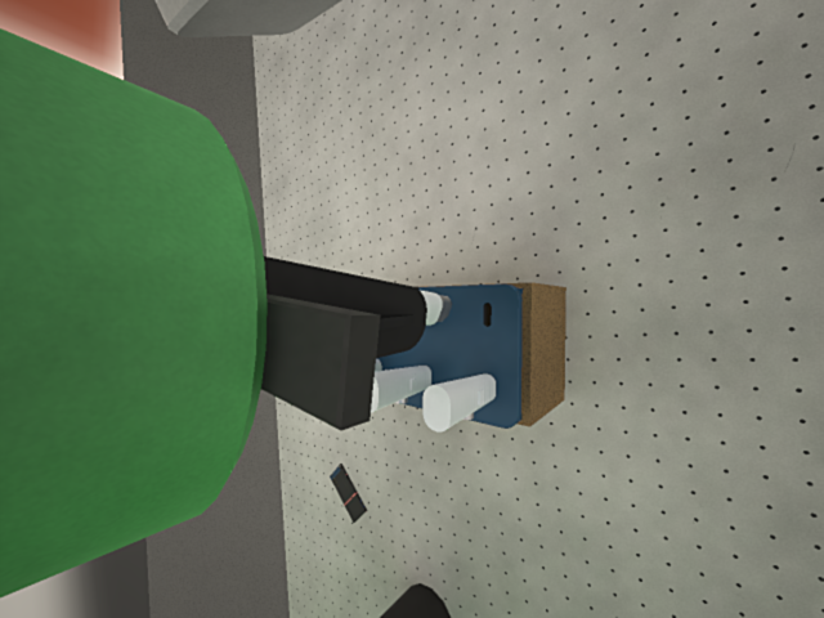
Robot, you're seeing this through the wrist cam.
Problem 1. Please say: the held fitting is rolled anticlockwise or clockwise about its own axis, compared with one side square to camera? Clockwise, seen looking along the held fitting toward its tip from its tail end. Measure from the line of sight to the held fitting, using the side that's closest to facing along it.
Clockwise
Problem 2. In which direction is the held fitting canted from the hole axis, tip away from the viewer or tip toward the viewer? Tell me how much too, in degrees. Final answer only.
Away, 0.6°
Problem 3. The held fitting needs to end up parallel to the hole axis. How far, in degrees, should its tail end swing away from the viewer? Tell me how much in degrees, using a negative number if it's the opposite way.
0.6
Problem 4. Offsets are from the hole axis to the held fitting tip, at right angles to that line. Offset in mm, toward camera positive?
-6.1 mm
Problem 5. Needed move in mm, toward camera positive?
6.1 mm
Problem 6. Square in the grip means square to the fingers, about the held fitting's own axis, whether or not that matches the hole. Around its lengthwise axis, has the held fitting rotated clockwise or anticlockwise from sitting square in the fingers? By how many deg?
Clockwise, 15.0°
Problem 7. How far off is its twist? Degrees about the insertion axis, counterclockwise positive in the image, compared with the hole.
-21.5
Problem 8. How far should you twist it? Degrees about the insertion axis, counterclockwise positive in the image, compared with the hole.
+21.5
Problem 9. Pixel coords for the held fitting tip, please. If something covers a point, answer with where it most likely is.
(448, 309)
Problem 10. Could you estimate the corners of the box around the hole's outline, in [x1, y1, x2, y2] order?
[483, 302, 491, 326]
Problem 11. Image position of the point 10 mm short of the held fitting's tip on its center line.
(436, 308)
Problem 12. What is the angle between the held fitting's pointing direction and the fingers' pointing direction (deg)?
0.0°
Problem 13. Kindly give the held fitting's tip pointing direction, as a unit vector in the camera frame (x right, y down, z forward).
[0.62, 0.00, 0.79]
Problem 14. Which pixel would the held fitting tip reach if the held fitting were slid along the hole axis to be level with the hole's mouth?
(476, 308)
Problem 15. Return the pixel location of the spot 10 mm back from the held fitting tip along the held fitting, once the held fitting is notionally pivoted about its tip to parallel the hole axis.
(435, 309)
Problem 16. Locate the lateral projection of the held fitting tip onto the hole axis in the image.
(459, 316)
